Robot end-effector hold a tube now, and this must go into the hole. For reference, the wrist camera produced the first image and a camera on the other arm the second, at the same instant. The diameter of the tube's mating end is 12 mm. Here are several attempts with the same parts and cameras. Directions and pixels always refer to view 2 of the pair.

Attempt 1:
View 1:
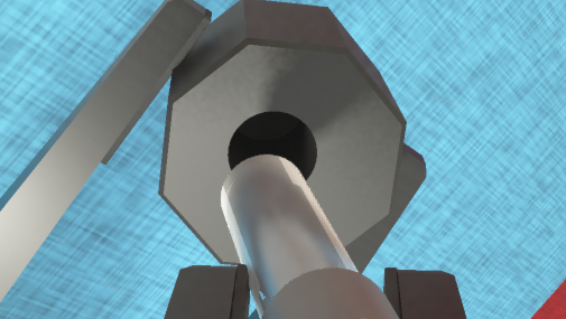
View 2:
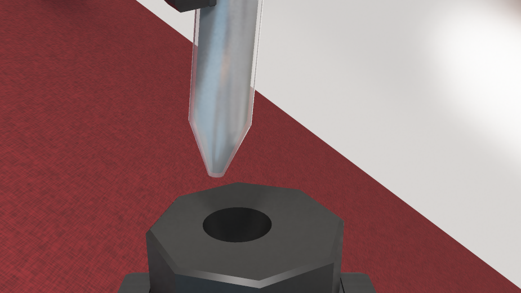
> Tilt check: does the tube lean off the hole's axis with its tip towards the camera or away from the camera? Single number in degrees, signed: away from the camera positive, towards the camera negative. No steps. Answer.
-4
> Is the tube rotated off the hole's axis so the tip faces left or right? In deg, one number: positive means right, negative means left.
-6

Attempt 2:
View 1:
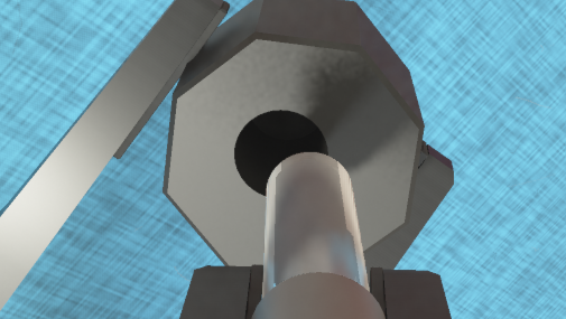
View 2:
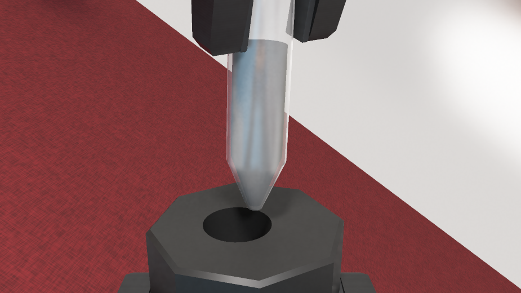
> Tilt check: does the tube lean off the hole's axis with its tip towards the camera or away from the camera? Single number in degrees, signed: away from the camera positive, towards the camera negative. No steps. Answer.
-1
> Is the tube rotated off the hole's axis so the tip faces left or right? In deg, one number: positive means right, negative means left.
-2

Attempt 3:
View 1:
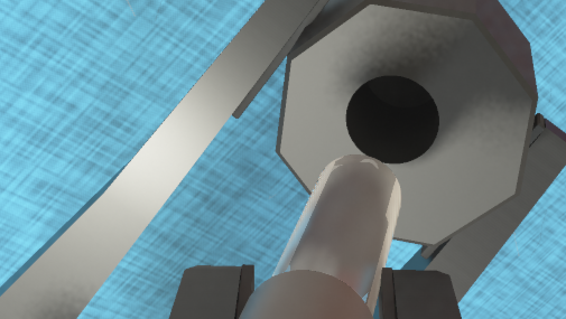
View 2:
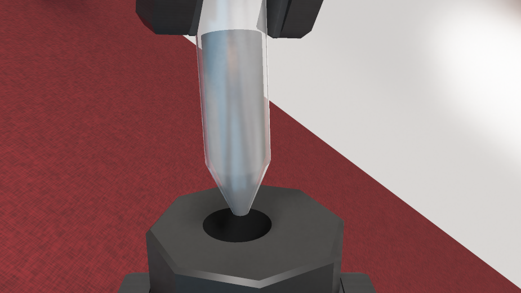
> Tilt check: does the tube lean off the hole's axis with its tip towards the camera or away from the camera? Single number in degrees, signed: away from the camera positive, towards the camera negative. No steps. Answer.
-1
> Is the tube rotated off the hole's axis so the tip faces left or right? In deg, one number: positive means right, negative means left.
+2
